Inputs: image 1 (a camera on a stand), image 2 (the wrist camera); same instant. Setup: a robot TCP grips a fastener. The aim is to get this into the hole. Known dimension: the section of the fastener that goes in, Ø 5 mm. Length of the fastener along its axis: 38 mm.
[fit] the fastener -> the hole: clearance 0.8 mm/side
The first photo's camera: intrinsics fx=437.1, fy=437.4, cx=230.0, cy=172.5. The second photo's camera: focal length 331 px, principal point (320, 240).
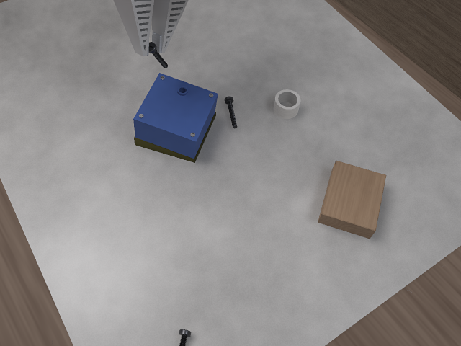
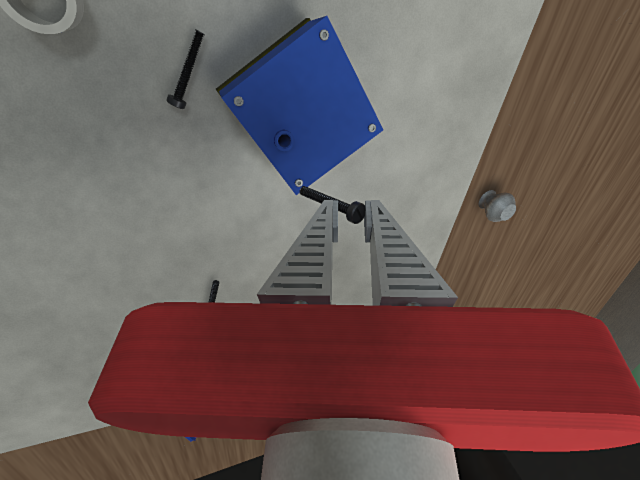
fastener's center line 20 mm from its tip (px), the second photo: (330, 202)
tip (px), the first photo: (165, 66)
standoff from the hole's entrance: 16 mm
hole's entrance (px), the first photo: (182, 89)

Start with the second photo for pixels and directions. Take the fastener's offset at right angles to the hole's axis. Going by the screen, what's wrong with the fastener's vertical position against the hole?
It's low

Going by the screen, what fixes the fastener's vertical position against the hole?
Bring it higher
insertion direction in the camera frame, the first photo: [-0.13, 0.47, 0.87]
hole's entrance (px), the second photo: (284, 141)
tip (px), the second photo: (302, 190)
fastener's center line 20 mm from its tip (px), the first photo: (157, 56)
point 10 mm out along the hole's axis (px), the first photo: (182, 83)
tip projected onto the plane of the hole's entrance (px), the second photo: (295, 180)
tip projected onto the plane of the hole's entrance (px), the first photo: (165, 77)

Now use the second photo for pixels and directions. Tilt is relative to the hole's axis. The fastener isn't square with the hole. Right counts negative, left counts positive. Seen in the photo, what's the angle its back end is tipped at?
-25.4°

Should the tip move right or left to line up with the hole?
left

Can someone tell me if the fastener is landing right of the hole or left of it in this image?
It's landing right of it.

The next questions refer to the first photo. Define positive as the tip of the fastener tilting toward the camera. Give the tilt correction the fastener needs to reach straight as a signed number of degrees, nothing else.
15.8

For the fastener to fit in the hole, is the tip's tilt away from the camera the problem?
Yes
